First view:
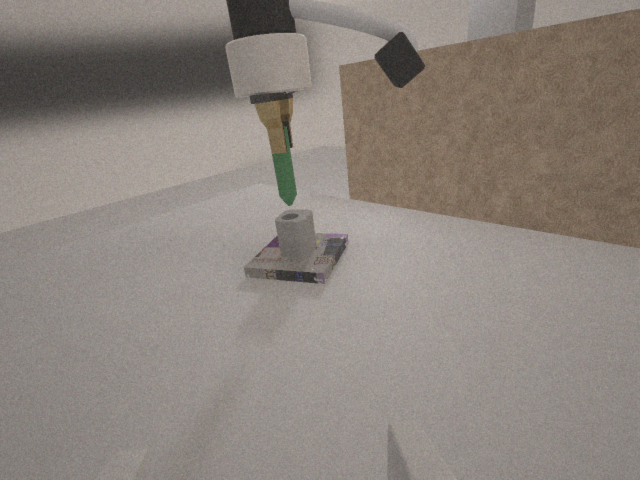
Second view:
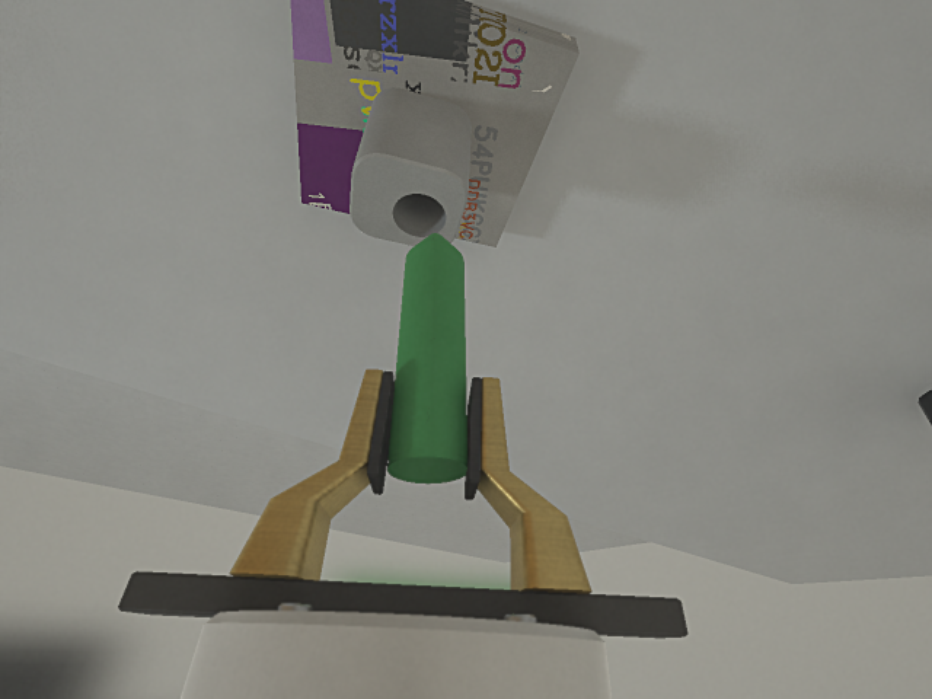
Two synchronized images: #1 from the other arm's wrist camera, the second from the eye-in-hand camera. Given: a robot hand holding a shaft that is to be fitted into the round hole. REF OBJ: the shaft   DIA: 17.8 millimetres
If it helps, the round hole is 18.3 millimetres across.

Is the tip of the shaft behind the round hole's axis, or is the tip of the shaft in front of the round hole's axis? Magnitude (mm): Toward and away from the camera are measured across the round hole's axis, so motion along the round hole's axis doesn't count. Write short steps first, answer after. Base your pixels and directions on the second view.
The second view: tip at (435, 239), round hole at (419, 216)
The first view: tip at (289, 204), round hole at (289, 216)
Let g be the gap along the axis, d the offset away from the second view's camera, and s the offset to the right in the second view
s ≈ 6.2 mm
In the second view it looks 5.9 mm out along the axis: 0.64 g + 0.77 d - 0.02 s = 5.9
In the first view it looks 11.6 mm out along the axis: 0.94 g + 0.12 d - 0.31 s = 11.6
Solving: g = 15.0 mm, d = -4.6 mm
Answer: 4.6 mm in front

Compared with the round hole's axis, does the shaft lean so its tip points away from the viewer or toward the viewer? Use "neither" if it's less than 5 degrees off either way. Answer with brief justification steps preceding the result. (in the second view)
If it were straight, the shaft would be seen about 42° from end-on
It's seen about 42° from end-on
Its tail end leans 42 - 42 = 0°
Answer: neither

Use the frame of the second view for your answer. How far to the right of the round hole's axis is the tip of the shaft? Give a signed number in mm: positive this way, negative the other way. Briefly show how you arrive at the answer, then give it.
Tip at (435, 239), round hole at (419, 216)
Gap along the axis ≈ 14.9 mm
Pushed straight in, it lands at (439, 208)
Its miss has a component of 18.4 px to the right
Scale that way ≈ 2.98 px/mm
Offset = 18.4 / 2.98 = 6.2 mm
Answer: +6.2

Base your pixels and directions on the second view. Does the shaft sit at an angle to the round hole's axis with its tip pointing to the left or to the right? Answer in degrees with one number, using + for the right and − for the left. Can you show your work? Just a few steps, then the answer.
Tip at (435, 239)
50 mm back along its center line: (431, 375)
If it were straight, that would be at (420, 375)
The difference has a component of 10.1 px to the right
At about 3.98 px/mm, that's 10.1 / 3.98 = 2.5 mm
Its tail end leans asin(2.5 / 50) = 3° that way, so its tip points to the left
Answer: -3
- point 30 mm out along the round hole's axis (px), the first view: (285, 188)
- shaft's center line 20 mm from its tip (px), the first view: (286, 186)
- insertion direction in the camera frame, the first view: [0.11, 0.91, 0.41]
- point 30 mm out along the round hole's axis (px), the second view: (410, 281)
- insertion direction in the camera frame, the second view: [0.04, -0.83, 0.56]
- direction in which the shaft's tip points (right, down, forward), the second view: [-0.02, -0.83, 0.56]
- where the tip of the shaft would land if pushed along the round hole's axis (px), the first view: (292, 218)

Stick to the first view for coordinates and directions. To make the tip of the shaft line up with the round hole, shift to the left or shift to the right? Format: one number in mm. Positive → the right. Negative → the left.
-1.9

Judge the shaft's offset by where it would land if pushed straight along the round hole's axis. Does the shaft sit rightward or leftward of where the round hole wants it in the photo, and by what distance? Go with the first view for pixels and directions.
Rightward, 1.9 mm
